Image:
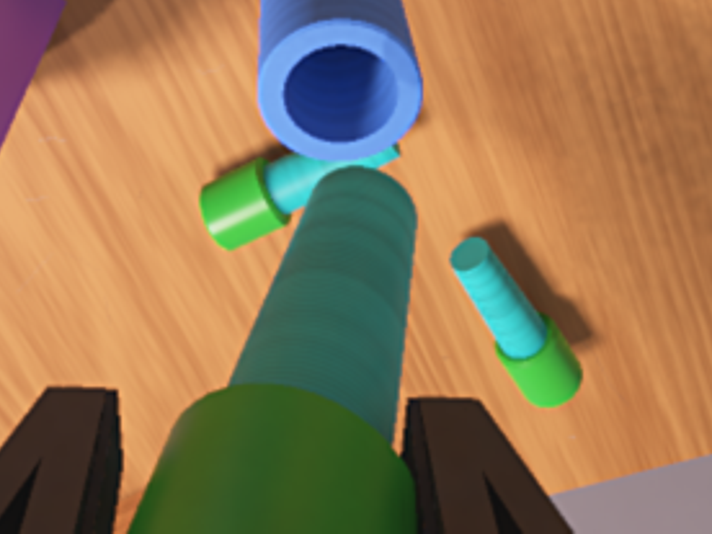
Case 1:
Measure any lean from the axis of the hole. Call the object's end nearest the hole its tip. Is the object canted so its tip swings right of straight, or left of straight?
Right

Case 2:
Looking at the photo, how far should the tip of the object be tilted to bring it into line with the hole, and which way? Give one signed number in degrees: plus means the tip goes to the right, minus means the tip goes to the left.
-13°

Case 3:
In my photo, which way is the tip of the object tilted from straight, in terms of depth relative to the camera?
Away from the camera

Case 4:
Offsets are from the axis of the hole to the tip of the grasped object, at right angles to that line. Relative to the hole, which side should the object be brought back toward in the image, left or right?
Left

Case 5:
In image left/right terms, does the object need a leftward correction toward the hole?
Yes

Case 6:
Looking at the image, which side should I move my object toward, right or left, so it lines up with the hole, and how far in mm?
Left, 1 mm
